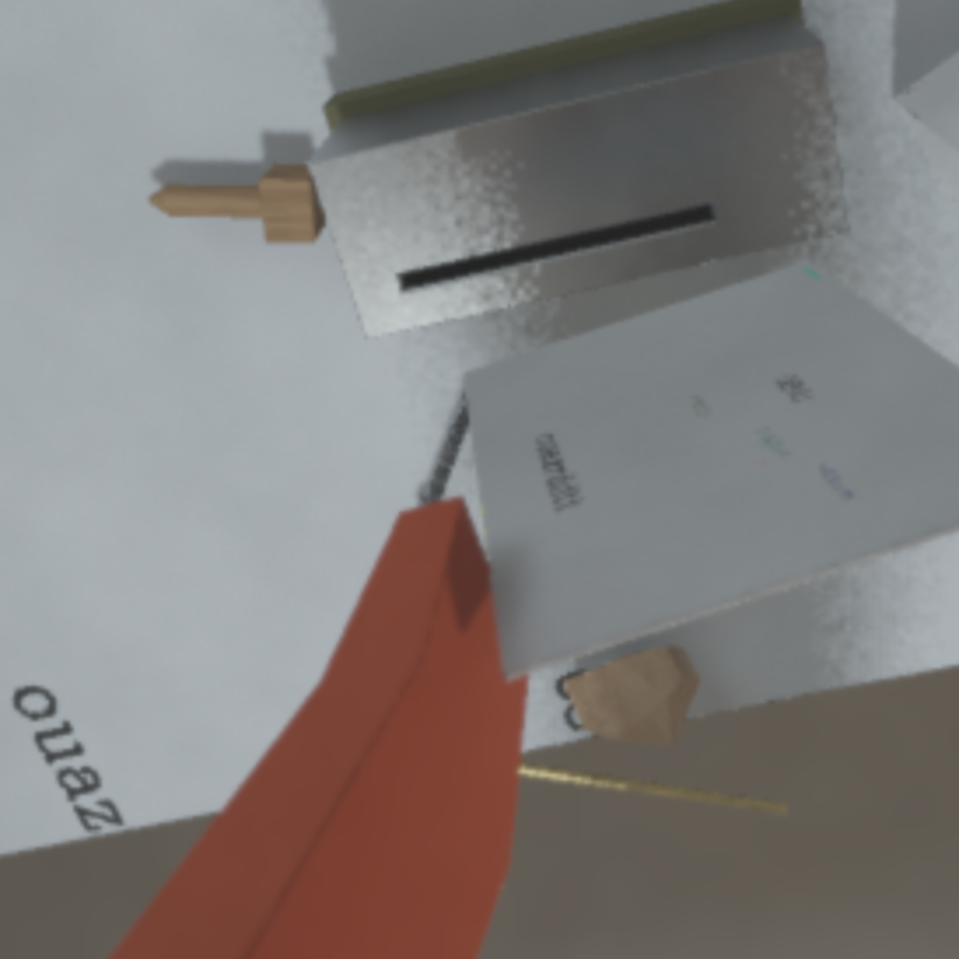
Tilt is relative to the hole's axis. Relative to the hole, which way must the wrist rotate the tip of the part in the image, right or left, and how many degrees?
Right, 7 degrees
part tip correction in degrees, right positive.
7
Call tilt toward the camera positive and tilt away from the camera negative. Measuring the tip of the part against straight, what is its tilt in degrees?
-5°
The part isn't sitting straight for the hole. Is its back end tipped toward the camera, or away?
Toward
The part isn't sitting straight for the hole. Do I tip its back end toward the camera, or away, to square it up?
Away
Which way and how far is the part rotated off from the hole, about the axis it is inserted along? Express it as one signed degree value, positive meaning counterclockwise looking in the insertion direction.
+3°
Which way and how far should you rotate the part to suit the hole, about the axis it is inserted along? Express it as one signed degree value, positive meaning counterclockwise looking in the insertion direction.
-3°
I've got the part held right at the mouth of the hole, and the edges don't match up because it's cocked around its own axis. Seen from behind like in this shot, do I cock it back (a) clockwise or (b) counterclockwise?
a
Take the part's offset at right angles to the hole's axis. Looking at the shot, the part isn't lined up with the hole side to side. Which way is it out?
Right
